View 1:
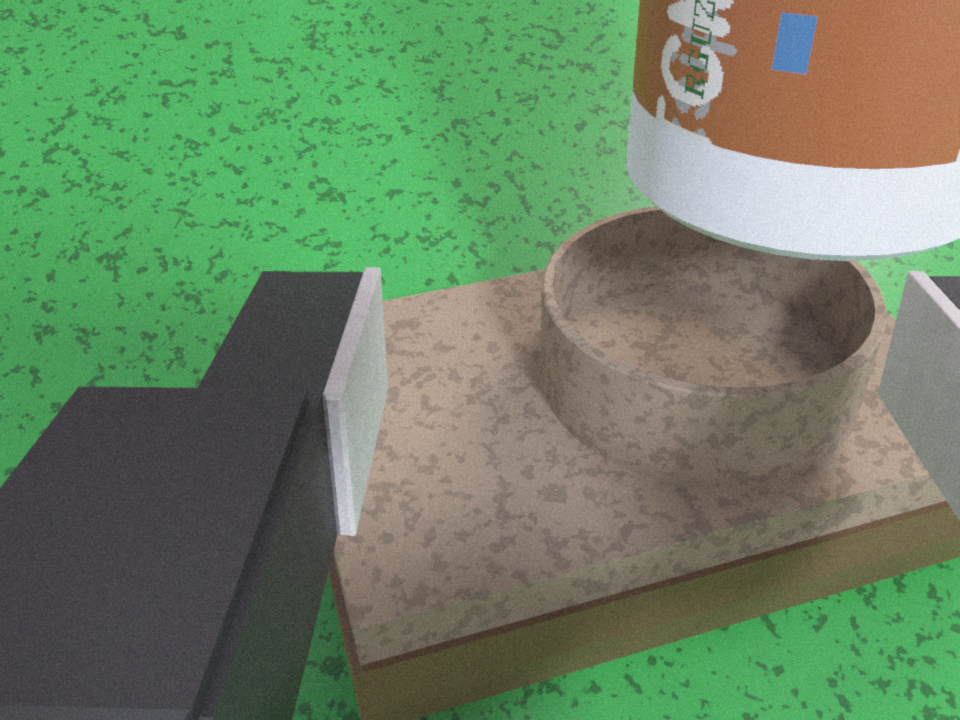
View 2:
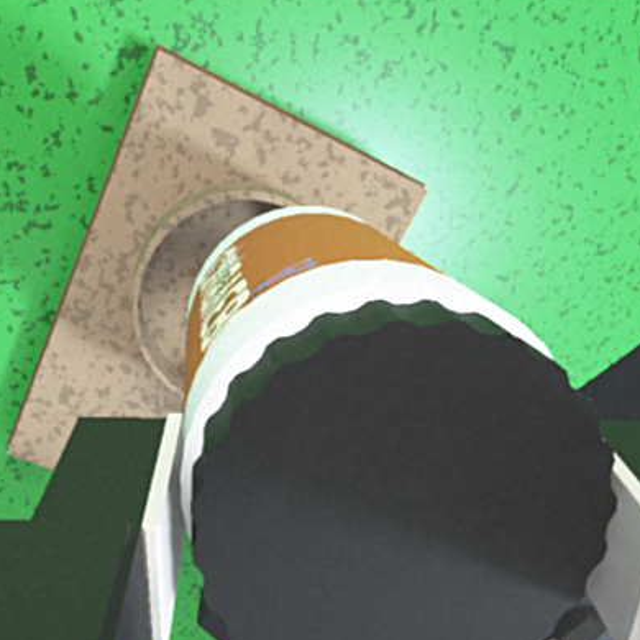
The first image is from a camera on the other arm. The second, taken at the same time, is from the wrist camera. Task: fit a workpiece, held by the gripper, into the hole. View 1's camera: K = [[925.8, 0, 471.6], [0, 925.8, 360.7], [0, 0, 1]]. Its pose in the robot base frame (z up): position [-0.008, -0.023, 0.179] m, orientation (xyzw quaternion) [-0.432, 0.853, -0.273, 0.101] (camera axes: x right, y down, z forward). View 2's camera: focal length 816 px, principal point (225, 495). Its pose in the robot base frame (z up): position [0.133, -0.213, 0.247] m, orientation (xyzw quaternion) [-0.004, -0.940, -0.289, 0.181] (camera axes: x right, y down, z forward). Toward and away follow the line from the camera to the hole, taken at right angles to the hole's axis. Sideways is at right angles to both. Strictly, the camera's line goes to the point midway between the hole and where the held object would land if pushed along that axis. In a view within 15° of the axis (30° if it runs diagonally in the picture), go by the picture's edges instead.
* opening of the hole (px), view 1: (709, 285)
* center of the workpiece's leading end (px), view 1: (800, 179)
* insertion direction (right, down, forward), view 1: [0.03, 0.78, 0.63]
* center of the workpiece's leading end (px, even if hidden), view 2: (301, 325)
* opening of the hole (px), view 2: (243, 310)
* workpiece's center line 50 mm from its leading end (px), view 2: (330, 385)
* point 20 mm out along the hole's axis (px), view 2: (250, 330)
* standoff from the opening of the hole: 26.0 mm
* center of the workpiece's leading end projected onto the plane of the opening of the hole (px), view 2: (287, 300)
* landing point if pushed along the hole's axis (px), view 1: (773, 307)
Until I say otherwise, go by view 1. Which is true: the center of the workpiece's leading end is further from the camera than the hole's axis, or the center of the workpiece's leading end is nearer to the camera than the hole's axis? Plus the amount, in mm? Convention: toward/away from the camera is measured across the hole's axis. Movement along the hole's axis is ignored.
nearer, 3.8 mm
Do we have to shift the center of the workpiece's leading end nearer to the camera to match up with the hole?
no
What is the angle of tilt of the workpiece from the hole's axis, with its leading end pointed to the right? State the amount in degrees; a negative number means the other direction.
0
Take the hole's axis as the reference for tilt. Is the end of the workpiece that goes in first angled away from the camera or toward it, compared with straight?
toward
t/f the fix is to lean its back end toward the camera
true
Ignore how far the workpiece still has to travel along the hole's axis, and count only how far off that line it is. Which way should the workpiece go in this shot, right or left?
It should go left.
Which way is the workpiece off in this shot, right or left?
It's off to the right.
